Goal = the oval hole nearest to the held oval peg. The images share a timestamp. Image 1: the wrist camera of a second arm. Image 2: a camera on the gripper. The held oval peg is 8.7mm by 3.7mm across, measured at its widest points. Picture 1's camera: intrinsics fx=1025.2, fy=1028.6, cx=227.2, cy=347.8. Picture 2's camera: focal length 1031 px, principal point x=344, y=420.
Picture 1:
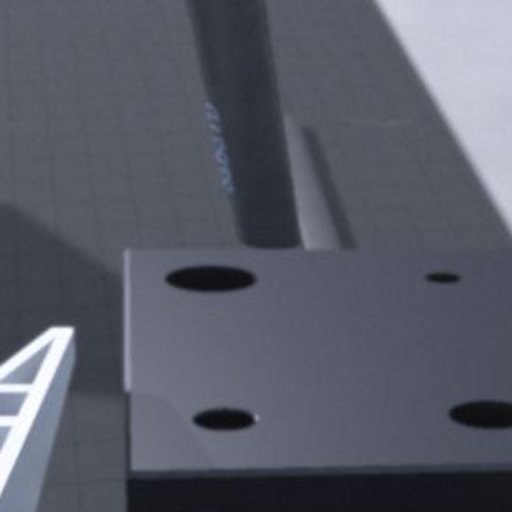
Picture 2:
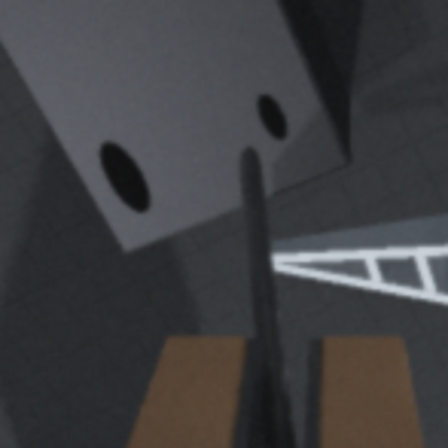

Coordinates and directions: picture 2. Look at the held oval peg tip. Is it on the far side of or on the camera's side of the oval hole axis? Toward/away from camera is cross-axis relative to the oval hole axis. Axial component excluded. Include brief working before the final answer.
Picture 2: tip at x=250, y=169, oval hole at x=272, y=117
Picture 1: tip at x=268, y=241, oval hole at x=225, y=419
Let g be the gap along the axis, d the offset away from picture 2's camera, and s the offset to the right in picture 2
s ≈ -2.2 mm
In picture 2 it looks 8.4 mm out along the axis: 0.34 g + 0.94 d + 0.02 s = 8.4
In picture 1 it looks 22.3 mm out along the axis: 0.67 g + 0.33 d - 0.67 s = 22.3
Solving: g = 32.4 mm, d = -2.7 mm
Final answer: Camera's side
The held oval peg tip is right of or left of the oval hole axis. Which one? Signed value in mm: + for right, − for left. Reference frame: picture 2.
-2.2
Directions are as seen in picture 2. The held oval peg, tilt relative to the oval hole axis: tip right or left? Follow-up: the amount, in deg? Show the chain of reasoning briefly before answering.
Tip at x=250, y=169
50 mm back along its center line: x=275, y=393
If it were straight, that would be at x=219, y=331
The difference has a component of 67.0 px right
At about 8.21 px/mm, that's 67.0 / 8.21 = 8.2 mm
Its rear end leans asin(8.2 / 50) = 9° that way, so its tip points left
Final answer: Left, 9°
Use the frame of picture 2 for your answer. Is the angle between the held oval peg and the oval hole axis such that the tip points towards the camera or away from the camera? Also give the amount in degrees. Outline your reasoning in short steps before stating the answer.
Tip at x=250, y=169
50 mm back along its center line: x=275, y=393
If it were straight, that would be at x=219, y=331
The difference has a component of 56.6 px away from the camera
At about 6.86 px/mm, that's 56.6 / 6.86 = 8.3 mm
Its rear end leans asin(8.3 / 50) = 10° that way, so its tip points towards the camera
Final answer: Towards, 10°
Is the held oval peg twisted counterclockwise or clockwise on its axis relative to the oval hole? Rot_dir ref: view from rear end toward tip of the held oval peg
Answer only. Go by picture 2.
Clockwise
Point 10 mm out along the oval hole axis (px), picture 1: x=229, y=371
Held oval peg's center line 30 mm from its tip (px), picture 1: x=228, y=23
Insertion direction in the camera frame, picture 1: [-0.06, 0.71, 0.70]
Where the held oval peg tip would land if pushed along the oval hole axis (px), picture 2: x=263, y=100
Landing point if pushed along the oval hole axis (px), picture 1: x=249, y=417
